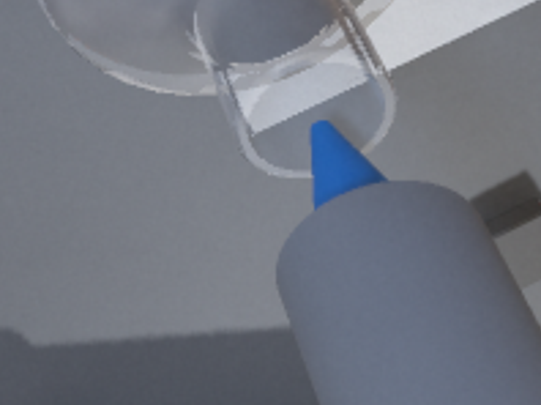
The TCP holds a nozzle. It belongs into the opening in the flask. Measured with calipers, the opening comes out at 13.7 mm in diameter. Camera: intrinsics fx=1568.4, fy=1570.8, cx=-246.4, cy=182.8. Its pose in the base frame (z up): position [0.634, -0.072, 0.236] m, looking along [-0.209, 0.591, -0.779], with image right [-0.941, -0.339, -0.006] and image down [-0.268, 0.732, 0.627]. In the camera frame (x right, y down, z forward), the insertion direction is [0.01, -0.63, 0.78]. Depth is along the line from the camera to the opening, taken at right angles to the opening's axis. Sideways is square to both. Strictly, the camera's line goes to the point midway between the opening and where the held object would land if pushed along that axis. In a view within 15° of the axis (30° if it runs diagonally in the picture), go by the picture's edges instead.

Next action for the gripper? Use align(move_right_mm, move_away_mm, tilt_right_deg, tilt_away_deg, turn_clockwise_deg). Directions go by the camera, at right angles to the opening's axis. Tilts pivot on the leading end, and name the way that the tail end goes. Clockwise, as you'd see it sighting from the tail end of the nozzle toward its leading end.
align(0.0, 0.2, 0, 0, 0)
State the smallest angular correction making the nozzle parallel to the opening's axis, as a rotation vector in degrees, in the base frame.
[0, 0, 0]
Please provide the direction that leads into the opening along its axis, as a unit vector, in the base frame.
[0.00, 0.00, -1.00]
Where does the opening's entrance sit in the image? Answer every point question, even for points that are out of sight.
[315, 118]
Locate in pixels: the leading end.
[320, 128]
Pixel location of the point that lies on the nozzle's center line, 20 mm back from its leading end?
[380, 260]
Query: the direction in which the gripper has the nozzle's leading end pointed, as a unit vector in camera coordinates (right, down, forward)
[0.01, -0.63, 0.78]
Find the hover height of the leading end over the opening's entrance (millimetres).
2.0 mm
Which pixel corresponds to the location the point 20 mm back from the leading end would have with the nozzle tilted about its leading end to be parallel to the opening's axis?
[381, 260]
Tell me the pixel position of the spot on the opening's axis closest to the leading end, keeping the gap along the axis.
[321, 130]
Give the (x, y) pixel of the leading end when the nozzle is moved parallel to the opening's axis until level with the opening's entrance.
[315, 117]
